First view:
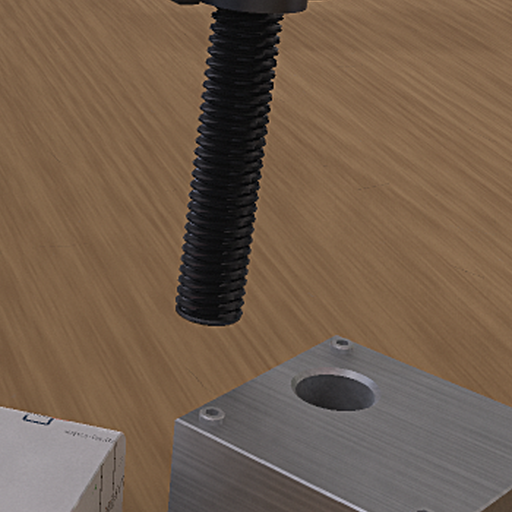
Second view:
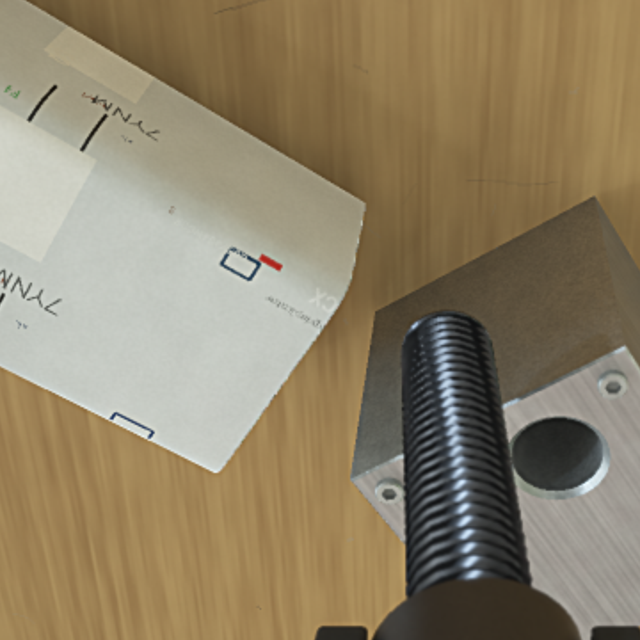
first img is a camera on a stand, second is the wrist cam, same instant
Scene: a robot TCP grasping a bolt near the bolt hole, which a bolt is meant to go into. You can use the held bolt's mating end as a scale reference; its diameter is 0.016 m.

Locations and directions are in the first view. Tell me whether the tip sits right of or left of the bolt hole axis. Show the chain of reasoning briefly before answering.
Tip at (207, 314), bolt hole at (335, 388)
Gap along the axis ≈ 6.3 mm
Pushed straight in, it lands at (205, 338)
Its miss has a component of 134.3 px left
Scale that way ≈ 4.44 px/mm
Offset = 134.3 / 4.44 = 30.2 mm
=> left

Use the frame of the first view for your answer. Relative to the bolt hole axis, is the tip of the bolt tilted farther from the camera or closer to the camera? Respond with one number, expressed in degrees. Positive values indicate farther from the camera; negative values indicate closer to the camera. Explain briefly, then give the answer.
If it were straight, the bolt would be seen about 64° from end-on
It's seen about 68° from end-on
Its tail end leans 68 - 64 = 4° farther from the camera, so its tip points closer to the camera
=> -4

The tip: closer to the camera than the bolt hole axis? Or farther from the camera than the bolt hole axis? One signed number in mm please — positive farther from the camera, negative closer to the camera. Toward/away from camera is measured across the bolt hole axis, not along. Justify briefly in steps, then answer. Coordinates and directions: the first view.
The first view: tip at (207, 314), bolt hole at (335, 388)
The second view: tip at (446, 348), bolt hole at (557, 459)
Let g be the gap along the axis, d the offset away from the first view's camera, and s the offset to the right in the first view
s ≈ -30.2 mm
In the first view it looks 13.1 mm out along the axis: 0.88 g + 0.47 d + 0.02 s = 13.1
In the second view it looks -20.1 mm out along the axis: 0.62 g - 0.67 d + 0.4 s = -20.1
Solving: g = 6.1 mm, d = 17.7 mm
=> 17.7

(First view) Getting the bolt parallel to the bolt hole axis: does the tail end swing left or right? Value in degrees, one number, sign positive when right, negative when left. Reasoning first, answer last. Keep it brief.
Tip at (207, 314)
50 mm back along its center line: (235, 105)
If it were straight, that would be at (225, 109)
The difference has a component of 8.9 px right
At about 4.57 px/mm, that's 8.9 / 4.57 = 1.9 mm
Its tail end leans asin(1.9 / 50) = 2° that way, so its tip points left
=> -2
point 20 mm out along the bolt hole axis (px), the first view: (346, 307)
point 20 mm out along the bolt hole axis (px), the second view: (564, 530)
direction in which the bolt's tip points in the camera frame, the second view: [-0.07, -0.46, 0.88]
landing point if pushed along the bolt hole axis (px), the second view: (447, 329)

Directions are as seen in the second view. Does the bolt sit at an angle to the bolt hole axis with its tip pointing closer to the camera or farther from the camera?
farther
